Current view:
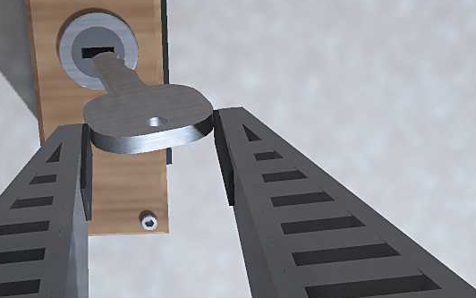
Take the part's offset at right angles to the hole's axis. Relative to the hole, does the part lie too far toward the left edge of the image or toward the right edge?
It lies too far toward the right edge.

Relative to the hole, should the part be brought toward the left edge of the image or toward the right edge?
It should be brought toward the left edge.

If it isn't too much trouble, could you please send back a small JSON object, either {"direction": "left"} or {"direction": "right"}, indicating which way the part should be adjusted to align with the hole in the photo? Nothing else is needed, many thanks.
{"direction": "left"}

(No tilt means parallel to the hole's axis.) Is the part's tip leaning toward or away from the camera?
It's leaning away from the camera.

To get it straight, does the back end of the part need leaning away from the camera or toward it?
Away from the camera

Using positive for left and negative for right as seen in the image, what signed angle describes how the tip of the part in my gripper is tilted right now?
14°

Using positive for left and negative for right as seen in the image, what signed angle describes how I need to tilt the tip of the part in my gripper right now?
-14°

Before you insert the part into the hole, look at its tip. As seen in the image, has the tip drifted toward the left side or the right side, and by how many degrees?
The left side, 14 degrees

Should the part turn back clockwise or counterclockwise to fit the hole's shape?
clockwise

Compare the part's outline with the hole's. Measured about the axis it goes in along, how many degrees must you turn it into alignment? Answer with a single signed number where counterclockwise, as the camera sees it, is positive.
-3 degrees

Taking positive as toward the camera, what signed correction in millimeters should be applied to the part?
-3 mm

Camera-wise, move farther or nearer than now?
Farther
